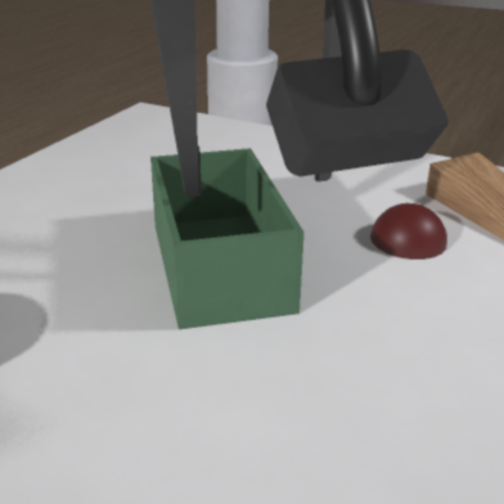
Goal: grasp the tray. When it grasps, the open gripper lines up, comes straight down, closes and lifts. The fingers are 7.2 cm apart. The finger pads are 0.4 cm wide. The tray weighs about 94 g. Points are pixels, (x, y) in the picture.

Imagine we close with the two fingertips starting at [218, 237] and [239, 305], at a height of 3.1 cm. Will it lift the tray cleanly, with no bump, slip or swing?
Yes.
